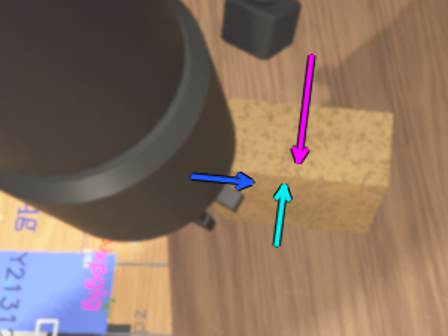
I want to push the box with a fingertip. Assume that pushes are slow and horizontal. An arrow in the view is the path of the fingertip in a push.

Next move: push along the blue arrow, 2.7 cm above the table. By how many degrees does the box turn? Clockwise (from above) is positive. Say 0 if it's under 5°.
0
